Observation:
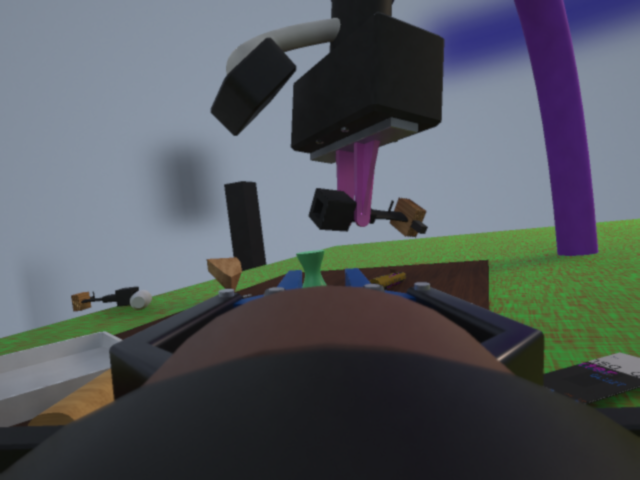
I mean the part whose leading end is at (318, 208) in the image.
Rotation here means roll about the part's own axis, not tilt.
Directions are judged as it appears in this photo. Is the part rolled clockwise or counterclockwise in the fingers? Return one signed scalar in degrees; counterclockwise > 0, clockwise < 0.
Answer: -29

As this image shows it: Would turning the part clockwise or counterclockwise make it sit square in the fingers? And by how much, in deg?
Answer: counterclockwise, 29 deg

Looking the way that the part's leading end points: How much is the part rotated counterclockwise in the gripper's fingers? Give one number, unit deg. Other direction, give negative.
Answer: 29

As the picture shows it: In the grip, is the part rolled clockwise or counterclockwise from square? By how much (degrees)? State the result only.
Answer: clockwise, 29 deg
